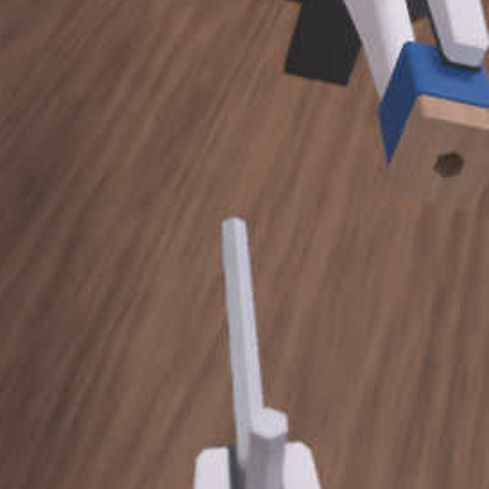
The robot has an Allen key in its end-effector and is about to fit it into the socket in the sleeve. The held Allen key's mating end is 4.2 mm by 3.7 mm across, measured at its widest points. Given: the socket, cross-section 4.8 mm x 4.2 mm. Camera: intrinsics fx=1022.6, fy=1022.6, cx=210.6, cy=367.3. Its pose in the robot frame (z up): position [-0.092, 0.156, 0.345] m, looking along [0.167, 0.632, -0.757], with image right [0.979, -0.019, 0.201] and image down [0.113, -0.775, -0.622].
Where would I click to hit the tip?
[233, 226]
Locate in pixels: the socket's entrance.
[448, 165]
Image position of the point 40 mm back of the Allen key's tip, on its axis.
[249, 421]
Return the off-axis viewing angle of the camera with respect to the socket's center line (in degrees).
35°
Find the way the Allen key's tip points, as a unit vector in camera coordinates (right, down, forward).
[-0.04, -0.72, 0.69]
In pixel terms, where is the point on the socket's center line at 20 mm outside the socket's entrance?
[470, 248]
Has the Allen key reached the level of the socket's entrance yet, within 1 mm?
Yes
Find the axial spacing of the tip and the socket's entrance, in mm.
0 mm
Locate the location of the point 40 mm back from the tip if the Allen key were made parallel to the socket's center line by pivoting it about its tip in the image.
[231, 415]
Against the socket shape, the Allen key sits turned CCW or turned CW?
CCW
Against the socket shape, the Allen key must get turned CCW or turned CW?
CW
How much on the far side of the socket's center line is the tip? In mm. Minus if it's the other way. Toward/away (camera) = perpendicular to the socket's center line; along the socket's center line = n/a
+6
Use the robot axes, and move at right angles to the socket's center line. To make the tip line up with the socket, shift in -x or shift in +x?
+x
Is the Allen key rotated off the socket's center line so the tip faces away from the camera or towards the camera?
Towards
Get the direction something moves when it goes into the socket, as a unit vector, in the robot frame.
[0.06, 0.99, -0.10]
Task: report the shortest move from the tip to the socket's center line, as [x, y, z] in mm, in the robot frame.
[28.7, 0.0, 17.6]
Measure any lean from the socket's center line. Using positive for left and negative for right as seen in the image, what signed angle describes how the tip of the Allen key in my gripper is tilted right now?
3°
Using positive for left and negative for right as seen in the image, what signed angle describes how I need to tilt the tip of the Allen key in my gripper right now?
-3°
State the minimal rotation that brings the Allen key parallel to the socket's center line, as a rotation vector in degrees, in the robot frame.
[-1, 0, -4]
